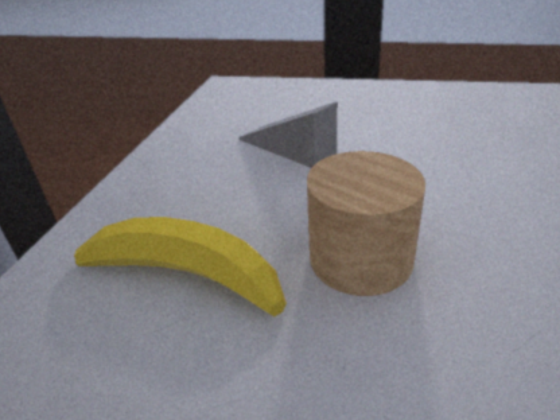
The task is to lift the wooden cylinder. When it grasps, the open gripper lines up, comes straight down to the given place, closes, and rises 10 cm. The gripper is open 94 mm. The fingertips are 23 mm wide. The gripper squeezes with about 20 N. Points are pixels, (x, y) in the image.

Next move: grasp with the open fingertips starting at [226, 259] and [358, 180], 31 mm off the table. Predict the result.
A finger hits the wooden cylinder on the way in.
